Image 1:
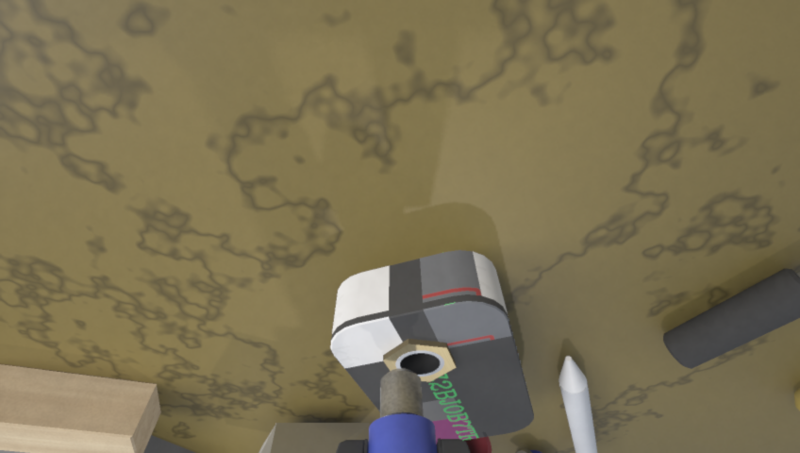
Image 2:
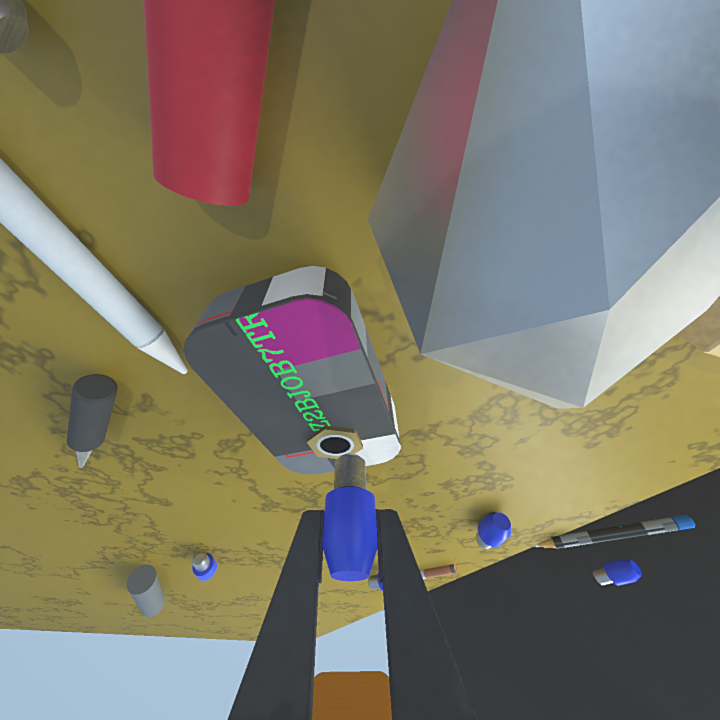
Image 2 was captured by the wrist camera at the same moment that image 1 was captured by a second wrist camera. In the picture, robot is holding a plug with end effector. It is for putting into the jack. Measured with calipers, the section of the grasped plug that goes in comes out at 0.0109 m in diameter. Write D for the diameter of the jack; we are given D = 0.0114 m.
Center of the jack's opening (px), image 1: x=420, y=364

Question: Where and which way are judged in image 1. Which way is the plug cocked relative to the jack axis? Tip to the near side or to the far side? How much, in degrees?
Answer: 0 degrees

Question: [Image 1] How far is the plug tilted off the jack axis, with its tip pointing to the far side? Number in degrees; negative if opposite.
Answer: 0
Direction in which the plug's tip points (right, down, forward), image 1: [-0.02, -0.66, 0.75]
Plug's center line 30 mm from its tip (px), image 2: x=349, y=555
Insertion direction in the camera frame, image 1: [-0.01, -0.65, 0.76]

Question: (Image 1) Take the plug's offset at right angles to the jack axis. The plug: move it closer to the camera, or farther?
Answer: Farther
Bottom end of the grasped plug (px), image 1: x=400, y=375
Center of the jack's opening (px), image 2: x=335, y=445
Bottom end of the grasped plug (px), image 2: x=350, y=458
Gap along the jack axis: 4.4 mm
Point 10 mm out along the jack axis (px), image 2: x=334, y=471
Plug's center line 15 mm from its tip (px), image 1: x=402, y=433
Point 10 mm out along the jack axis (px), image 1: x=421, y=398
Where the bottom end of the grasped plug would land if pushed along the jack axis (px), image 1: x=400, y=361
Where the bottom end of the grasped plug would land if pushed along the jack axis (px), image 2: x=350, y=448

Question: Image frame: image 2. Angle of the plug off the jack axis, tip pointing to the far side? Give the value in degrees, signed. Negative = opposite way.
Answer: 0
